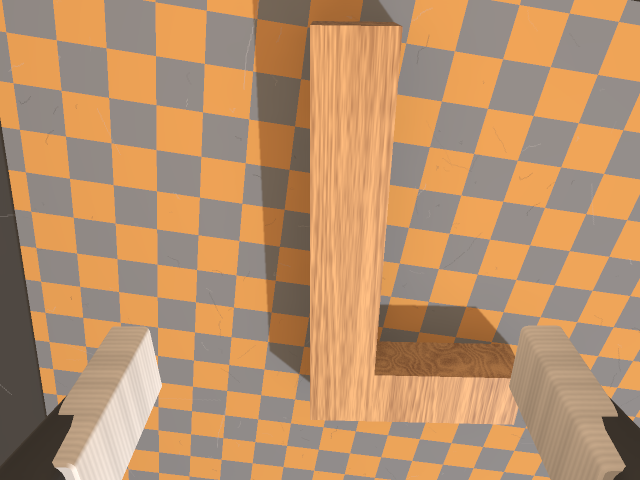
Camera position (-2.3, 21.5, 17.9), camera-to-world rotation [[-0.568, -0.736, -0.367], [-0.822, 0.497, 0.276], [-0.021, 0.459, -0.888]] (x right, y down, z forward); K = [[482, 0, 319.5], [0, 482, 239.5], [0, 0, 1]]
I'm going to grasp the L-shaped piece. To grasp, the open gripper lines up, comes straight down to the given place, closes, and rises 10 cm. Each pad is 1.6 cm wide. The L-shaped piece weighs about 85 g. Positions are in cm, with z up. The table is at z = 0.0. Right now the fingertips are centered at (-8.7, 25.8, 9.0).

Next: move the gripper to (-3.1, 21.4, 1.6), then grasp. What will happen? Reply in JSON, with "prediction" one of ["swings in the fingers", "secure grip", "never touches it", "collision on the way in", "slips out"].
{"prediction": "secure grip"}

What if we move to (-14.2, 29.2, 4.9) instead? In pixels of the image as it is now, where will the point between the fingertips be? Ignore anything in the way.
(339, 417)

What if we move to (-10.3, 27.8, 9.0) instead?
(303, 429)
